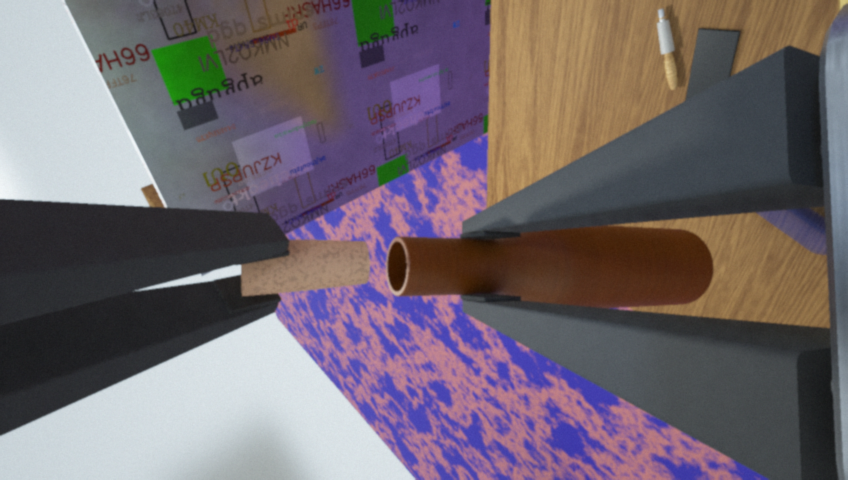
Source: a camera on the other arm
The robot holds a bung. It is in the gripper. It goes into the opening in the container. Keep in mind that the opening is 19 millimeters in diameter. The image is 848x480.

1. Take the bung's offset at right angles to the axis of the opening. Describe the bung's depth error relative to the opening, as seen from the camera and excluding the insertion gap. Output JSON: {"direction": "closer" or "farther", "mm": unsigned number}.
{"direction": "farther", "mm": 1.7}
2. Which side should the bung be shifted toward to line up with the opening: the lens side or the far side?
the lens side
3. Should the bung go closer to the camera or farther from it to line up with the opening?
Closer
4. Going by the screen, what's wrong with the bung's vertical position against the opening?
It's high
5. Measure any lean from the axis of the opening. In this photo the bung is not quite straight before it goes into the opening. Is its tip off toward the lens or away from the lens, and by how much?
Toward the lens, 5°
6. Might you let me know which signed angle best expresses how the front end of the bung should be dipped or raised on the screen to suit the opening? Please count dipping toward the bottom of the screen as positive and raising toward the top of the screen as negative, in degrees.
+3°
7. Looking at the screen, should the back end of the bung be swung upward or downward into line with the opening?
upward
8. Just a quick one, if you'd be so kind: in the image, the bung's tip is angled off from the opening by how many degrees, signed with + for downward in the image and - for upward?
-3°
